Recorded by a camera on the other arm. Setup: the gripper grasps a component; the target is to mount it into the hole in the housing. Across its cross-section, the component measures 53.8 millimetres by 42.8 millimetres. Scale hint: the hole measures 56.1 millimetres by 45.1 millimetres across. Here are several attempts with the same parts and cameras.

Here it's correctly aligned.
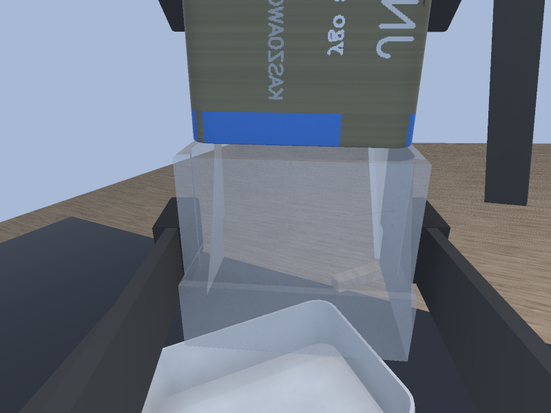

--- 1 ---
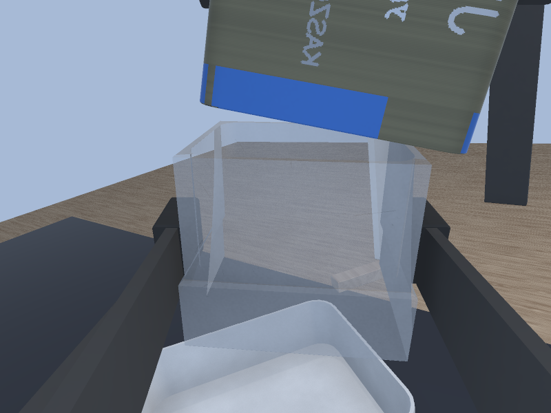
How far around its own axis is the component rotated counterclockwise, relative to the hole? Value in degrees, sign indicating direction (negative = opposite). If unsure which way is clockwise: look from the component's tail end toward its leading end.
-4
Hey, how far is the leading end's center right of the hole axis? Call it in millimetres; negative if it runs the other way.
7.3
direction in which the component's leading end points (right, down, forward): [-0.17, 0.93, 0.33]

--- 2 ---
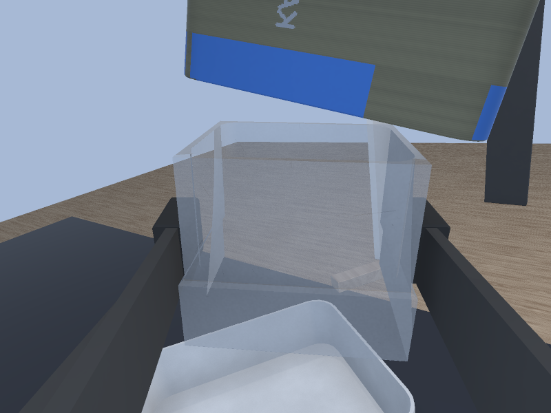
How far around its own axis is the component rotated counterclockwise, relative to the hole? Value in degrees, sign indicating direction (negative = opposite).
-20
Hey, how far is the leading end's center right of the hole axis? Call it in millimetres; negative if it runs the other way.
9.6
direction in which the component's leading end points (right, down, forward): [-0.15, 0.90, 0.40]

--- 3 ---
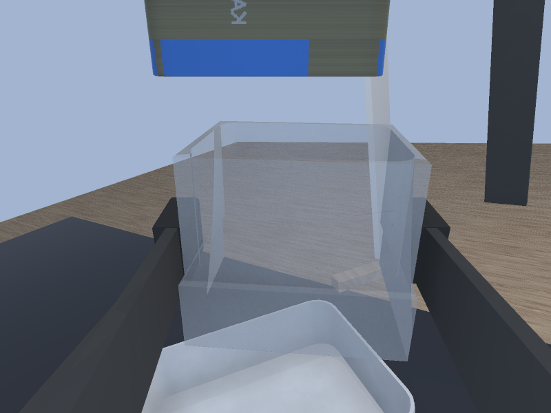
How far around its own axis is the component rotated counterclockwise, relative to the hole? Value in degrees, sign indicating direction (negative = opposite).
3
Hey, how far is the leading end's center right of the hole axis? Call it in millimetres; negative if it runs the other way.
-9.1
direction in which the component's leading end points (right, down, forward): [0.00, 0.92, 0.38]

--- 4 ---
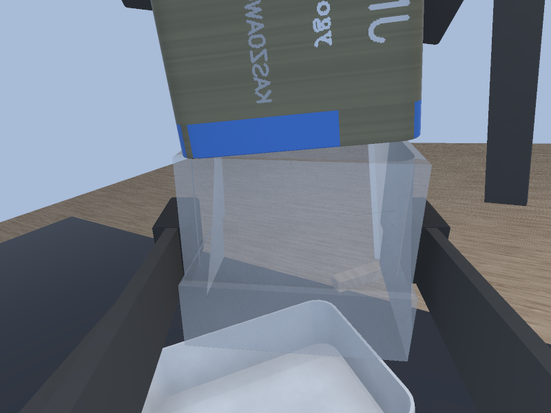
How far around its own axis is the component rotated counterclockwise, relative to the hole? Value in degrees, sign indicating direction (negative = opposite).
0
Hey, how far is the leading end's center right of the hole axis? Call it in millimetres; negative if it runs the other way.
-0.6
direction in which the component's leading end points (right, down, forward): [0.11, 0.92, 0.37]

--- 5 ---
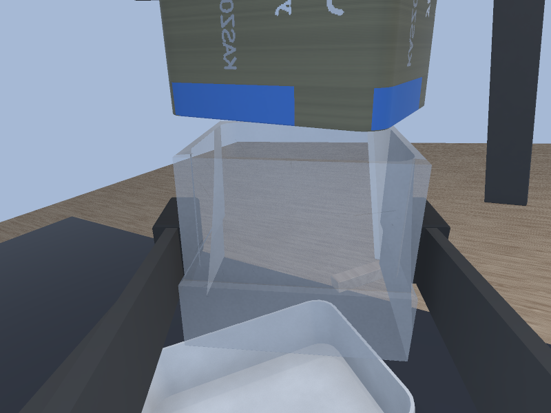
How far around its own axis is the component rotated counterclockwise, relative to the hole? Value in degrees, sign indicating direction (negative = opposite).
-25
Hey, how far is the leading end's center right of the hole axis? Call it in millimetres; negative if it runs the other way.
-0.4
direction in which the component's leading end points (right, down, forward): [0.02, 0.93, 0.38]

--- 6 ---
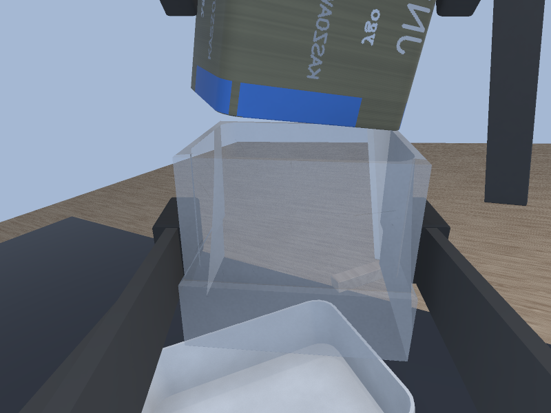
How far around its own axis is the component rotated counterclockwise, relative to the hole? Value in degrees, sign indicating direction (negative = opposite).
27
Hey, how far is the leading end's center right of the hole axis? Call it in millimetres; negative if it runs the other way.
-3.5
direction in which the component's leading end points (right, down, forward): [-0.16, 0.91, 0.38]

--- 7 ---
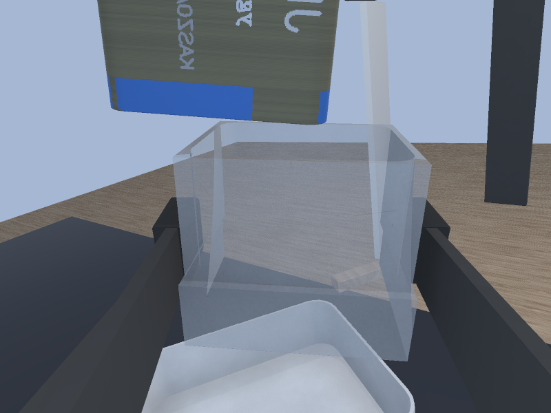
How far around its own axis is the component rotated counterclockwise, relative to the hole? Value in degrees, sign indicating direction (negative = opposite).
0
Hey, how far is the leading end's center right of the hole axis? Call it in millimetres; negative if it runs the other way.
-20.3
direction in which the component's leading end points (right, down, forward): [-0.05, 0.91, 0.42]
